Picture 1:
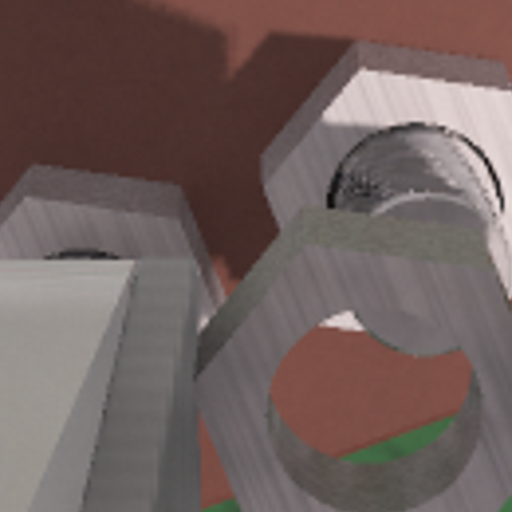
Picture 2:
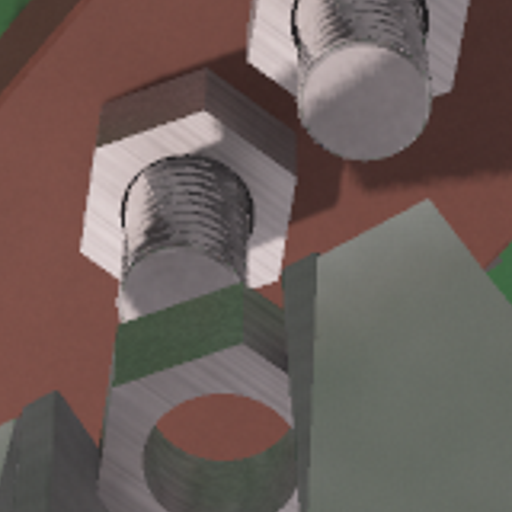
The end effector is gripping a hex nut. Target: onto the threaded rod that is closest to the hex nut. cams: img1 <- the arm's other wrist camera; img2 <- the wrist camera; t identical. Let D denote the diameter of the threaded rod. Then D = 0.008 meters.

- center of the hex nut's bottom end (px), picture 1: [368, 364]
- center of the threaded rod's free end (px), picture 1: [427, 275]
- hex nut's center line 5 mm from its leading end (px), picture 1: [373, 399]
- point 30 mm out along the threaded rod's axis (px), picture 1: [470, 499]
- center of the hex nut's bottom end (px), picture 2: [223, 394]
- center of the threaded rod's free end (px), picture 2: [182, 305]
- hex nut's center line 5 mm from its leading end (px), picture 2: [222, 444]
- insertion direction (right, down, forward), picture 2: [0.03, -0.35, 0.93]
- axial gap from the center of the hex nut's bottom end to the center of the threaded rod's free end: 13.0 mm
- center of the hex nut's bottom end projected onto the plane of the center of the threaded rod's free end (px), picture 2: [226, 281]
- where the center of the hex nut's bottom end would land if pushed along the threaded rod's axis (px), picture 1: [358, 278]
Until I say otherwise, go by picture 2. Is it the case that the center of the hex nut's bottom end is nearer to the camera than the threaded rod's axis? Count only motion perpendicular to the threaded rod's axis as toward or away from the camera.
yes
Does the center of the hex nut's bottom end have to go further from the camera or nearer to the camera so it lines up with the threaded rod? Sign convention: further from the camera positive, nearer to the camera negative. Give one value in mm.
1.8
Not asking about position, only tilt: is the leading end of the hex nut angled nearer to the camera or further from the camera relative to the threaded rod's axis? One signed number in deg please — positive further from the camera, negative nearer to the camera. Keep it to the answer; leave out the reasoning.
-1
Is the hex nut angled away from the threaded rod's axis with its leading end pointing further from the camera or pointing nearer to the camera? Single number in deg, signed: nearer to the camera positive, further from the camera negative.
1
